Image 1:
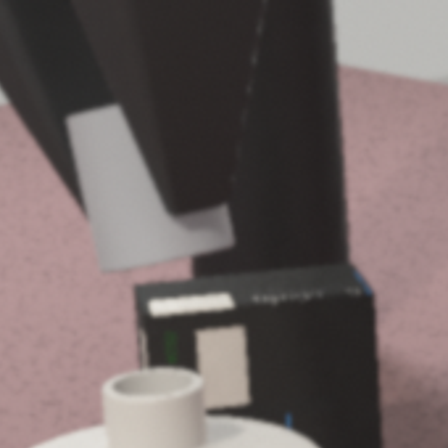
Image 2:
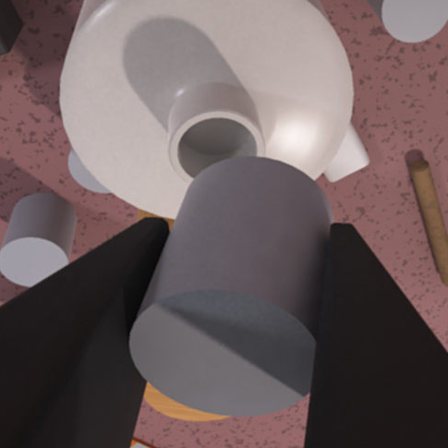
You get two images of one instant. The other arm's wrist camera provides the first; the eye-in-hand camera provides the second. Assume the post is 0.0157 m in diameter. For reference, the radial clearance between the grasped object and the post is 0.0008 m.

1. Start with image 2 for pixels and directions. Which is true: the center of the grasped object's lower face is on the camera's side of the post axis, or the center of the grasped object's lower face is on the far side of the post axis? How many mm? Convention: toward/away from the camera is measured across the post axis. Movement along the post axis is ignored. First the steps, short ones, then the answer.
Image 2: leading end at (258, 217), post at (217, 152)
Image 1: leading end at (167, 259), post at (152, 383)
Let g be the gap along the axis, d the offset away from image 2's camera, and s the offset to the right in image 2
s ≈ 4.6 mm
In image 2 it looks 9.4 mm out along the axis: 0.53 g + 0.84 d - 0.03 s = 9.4
In image 1 it looks 18.4 mm out along the axis: 0.95 g - 0.15 d - 0.26 s = 18.4
Solving: g = 20.4 mm, d = -1.5 mm
So: camera's side, 1.5 mm

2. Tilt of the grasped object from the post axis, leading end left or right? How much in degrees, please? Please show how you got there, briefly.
Leading end at (258, 217)
20 mm back along its center line: (231, 330)
If it were straight, that would be at (276, 326)
The difference has a component of 45.2 px left
At about 9.04 px/mm, that's 45.2 / 9.04 = 5.0 mm
Its back end leans asin(5.0 / 20) = 14° that way, so its leading end points right
So: right, 14°
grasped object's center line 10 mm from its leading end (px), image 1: (153, 194)
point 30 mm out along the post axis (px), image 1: (138, 194)
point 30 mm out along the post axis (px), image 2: (230, 279)
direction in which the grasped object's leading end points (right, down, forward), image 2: [0.06, -0.57, 0.82]
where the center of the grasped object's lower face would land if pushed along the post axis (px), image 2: (245, 140)
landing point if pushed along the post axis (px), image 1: (177, 387)
